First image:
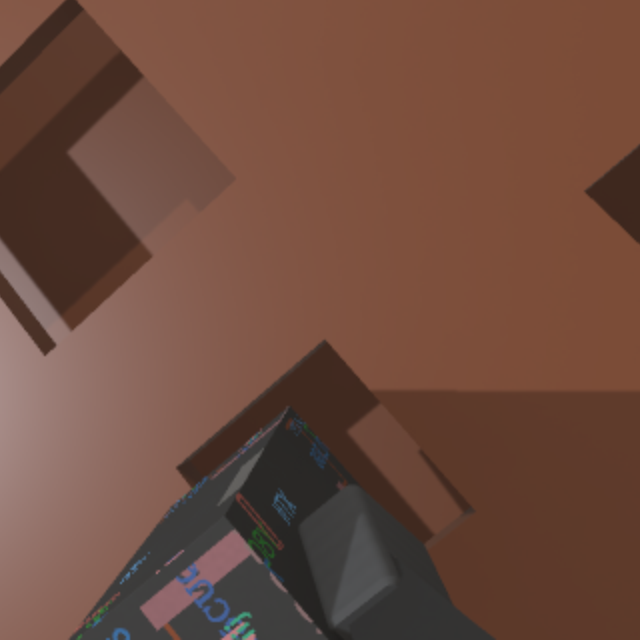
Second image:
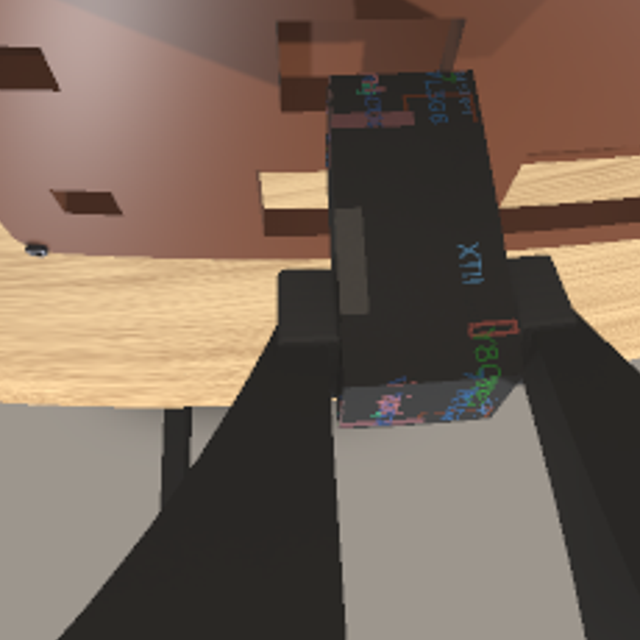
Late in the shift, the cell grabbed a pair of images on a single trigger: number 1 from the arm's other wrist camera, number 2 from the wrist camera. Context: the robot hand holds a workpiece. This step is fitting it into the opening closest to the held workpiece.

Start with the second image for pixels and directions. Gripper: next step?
Swing the workpiece's tail end 7° to the far side, pivoting on its tip. Shift the workpiece 4 mm left. Then guide it straight in.
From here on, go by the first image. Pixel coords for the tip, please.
(285,523)
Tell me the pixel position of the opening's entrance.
(317,488)
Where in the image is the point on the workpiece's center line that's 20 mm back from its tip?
(264,576)
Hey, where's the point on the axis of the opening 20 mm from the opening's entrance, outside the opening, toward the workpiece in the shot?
(290,516)
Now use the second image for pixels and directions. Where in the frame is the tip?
(395,114)
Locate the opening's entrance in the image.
(366,69)
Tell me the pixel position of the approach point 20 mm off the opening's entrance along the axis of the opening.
(372,177)
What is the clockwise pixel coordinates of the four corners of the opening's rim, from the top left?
(275,21), (466,17), (441,108), (280,112)
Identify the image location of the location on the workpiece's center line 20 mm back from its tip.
(407,222)
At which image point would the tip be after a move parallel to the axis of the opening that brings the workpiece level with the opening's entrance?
(391,67)
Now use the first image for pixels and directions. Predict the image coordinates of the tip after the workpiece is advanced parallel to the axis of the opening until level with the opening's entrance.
(298,510)
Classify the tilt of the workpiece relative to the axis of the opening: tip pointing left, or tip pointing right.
Left
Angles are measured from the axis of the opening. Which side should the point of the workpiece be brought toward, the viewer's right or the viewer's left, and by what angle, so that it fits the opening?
The viewer's right, 4°
